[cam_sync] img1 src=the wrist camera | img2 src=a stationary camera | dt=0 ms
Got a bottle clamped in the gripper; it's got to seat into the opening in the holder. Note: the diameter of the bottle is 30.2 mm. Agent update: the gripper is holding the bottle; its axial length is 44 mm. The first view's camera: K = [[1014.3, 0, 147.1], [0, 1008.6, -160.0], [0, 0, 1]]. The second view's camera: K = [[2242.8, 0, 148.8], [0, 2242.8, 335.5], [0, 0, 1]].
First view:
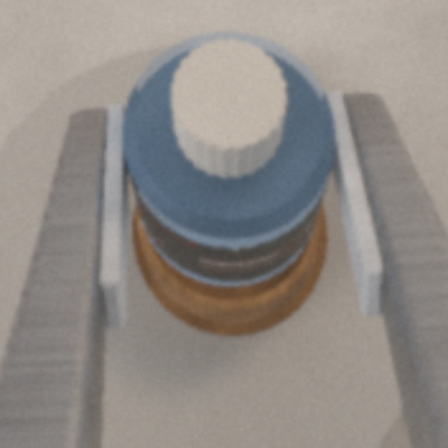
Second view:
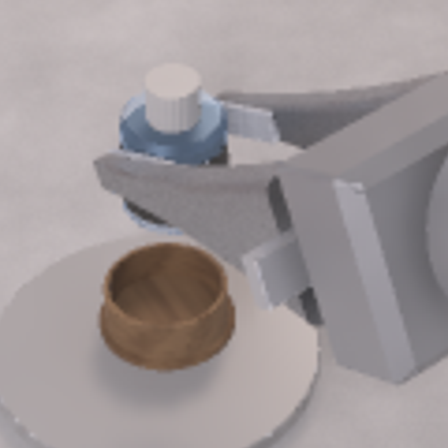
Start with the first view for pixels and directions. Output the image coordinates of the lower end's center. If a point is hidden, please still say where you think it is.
[227, 192]
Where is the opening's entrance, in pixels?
[228, 209]
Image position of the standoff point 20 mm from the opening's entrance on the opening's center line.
[227, 178]
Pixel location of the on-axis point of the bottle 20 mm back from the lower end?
[227, 153]
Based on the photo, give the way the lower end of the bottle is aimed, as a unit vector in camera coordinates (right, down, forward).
[0.06, 0.58, 0.81]
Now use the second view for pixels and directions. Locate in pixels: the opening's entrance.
[165, 284]
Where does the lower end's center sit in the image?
[175, 203]
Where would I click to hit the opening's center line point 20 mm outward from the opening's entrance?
[162, 235]
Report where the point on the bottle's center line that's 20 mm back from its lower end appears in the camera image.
[174, 149]
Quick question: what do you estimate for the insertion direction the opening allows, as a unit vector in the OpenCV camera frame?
[0.05, 0.70, 0.71]
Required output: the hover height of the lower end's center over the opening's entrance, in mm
38.3 mm
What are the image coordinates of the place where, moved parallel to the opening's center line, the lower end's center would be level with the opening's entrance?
[180, 299]
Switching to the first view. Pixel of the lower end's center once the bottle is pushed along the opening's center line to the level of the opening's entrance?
[229, 251]
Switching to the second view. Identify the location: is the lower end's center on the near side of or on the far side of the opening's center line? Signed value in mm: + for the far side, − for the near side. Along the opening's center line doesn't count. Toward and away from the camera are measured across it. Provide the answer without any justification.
-6.8
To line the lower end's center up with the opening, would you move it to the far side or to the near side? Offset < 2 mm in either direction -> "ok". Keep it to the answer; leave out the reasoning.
Far side
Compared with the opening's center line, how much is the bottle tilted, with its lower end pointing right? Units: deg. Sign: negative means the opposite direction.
-1.0
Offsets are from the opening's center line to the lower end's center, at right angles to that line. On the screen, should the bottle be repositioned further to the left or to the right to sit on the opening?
It should be repositioned further to the left.
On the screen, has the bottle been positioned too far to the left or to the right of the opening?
It has been positioned too far to the right.
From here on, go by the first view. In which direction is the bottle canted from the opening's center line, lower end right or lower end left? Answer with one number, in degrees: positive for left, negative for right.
+0.8
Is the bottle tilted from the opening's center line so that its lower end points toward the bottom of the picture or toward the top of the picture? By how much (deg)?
Up, 0.6°
